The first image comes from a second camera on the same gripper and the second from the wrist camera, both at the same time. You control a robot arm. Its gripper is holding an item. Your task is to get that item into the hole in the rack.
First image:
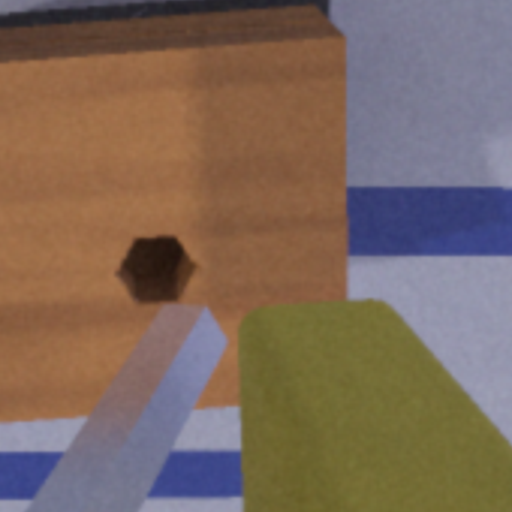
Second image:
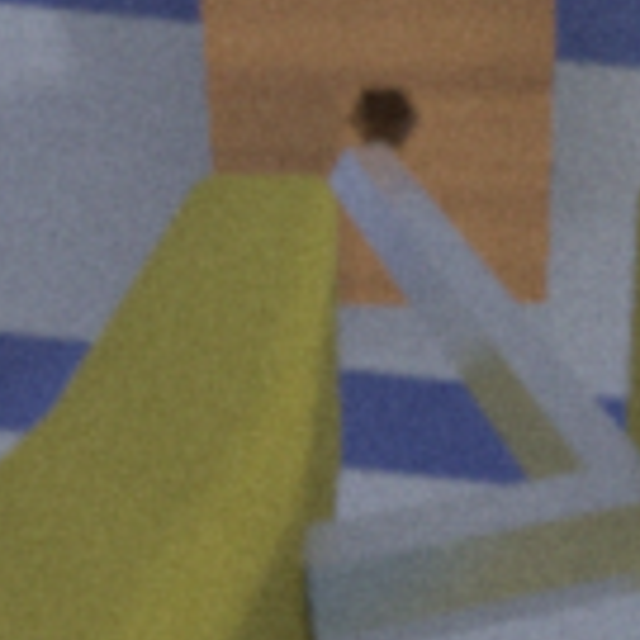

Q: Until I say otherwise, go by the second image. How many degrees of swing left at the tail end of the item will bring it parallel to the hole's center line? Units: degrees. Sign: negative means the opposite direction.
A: 18.3

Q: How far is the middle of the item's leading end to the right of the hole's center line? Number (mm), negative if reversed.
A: -0.9

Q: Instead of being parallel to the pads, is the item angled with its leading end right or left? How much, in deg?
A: 18.3° left

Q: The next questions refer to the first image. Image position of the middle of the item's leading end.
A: (187, 337)

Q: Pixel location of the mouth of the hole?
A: (157, 270)

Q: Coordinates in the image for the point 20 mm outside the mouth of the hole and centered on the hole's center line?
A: (184, 384)

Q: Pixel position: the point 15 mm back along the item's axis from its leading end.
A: (130, 433)

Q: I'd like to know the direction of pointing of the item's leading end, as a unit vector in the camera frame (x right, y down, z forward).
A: [0.31, -0.31, 0.90]

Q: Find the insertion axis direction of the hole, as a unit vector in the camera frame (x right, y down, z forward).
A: [0.00, -0.33, 0.94]

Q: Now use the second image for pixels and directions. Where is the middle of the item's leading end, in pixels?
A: (364, 175)

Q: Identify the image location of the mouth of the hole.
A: (383, 119)

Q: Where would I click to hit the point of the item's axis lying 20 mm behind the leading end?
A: (459, 302)

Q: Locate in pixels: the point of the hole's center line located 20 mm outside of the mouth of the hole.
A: (374, 217)

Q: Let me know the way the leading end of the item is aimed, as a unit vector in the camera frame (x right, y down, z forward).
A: [-0.31, -0.33, 0.89]

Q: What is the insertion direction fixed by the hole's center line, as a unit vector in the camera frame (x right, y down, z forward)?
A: [0.00, -0.32, 0.95]

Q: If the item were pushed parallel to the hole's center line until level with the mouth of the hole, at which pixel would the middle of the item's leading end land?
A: (371, 118)

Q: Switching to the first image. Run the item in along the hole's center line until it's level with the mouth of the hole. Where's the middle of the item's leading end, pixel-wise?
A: (169, 271)

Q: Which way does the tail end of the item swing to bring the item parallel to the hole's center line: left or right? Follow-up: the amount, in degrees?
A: 17.6° right

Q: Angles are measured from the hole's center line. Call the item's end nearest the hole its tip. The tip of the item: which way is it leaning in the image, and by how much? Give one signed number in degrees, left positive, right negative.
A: -17.6°
